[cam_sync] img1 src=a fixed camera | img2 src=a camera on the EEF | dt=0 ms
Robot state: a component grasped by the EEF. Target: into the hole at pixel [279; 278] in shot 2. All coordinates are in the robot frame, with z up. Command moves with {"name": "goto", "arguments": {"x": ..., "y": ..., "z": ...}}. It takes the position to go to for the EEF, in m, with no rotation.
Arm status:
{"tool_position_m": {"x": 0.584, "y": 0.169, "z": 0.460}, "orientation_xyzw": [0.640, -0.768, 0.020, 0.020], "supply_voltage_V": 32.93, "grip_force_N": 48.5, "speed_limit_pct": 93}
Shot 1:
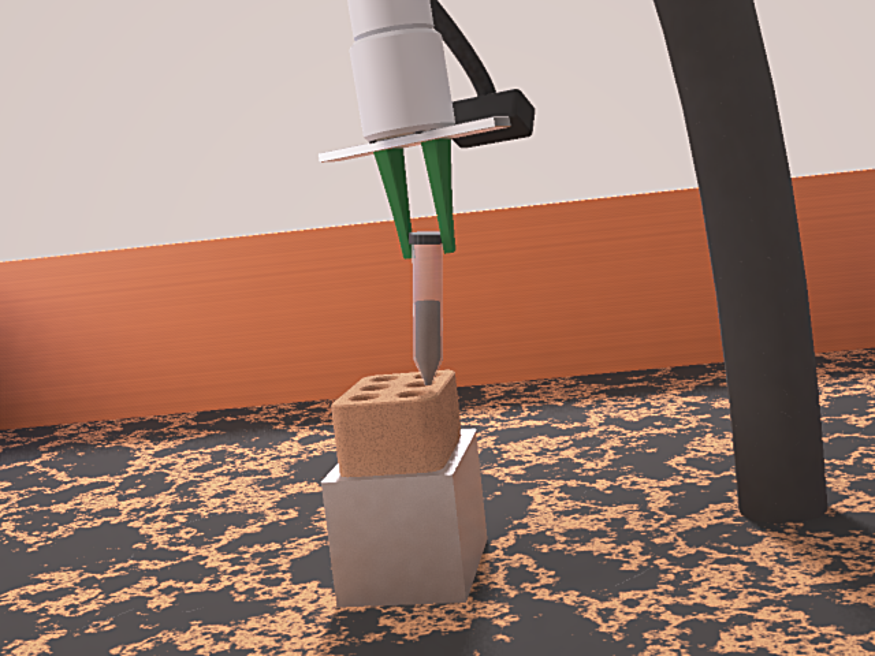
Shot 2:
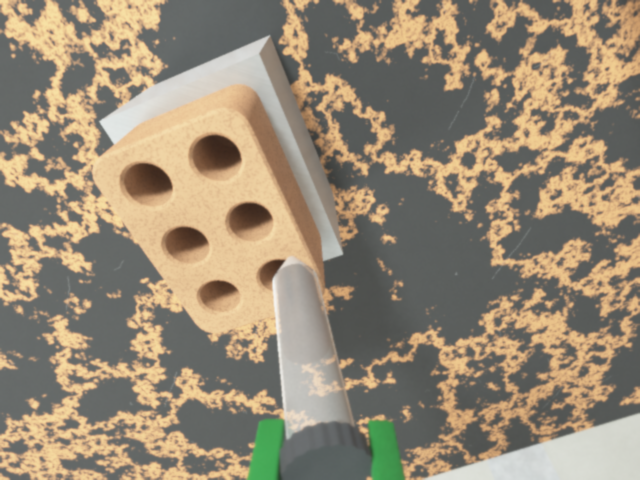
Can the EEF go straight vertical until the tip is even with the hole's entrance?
{"name": "goto", "arguments": {"x": 0.584, "y": 0.169, "z": 0.457}}
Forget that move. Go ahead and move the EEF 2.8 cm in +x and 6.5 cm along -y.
{"name": "goto", "arguments": {"x": 0.612, "y": 0.104, "z": 0.460}}
